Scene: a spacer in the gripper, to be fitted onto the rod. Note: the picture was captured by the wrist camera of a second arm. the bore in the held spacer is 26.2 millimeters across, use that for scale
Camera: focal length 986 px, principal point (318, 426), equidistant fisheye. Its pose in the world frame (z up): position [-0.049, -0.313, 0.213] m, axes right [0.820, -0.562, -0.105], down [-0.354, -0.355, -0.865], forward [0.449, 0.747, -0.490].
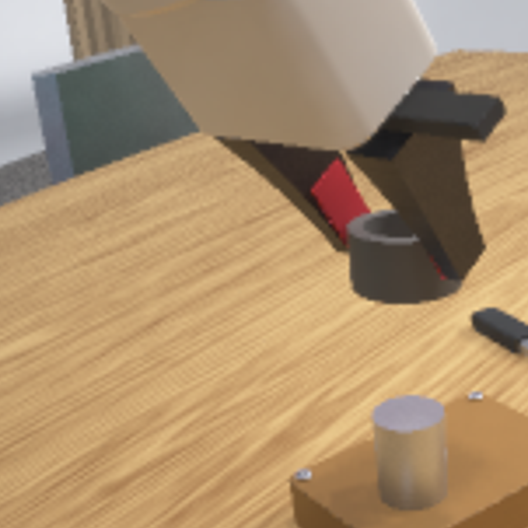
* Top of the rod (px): (408, 412)
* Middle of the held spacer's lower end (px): (406, 283)
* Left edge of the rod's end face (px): (371, 415)
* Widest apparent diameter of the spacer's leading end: 112 px
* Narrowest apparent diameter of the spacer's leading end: 40 px
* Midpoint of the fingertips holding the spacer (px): (409, 251)
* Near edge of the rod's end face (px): (409, 431)
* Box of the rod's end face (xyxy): [371, 395, 444, 431]
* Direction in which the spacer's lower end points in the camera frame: [0.07, 0.87, 0.48]
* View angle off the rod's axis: 61°
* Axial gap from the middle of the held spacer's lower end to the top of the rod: 0.045 m
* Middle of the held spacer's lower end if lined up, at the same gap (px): (399, 287)
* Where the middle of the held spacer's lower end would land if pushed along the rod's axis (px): (415, 408)
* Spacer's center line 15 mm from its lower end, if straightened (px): (403, 239)
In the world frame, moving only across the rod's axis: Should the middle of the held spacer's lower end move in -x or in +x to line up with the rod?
-x
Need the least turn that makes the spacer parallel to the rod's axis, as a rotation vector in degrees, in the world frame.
[-1, -2, 0]
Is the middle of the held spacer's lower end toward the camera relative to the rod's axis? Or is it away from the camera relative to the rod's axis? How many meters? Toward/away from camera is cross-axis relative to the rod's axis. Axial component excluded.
Unclear from this view: somewhere between 0.004 m toward and 0.007 m away. A closer look or another angle would help.
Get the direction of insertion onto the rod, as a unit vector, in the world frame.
[0.00, 0.00, -1.00]
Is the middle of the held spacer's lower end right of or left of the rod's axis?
Right
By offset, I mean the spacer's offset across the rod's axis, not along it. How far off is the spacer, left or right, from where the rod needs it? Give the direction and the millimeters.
3 mm right
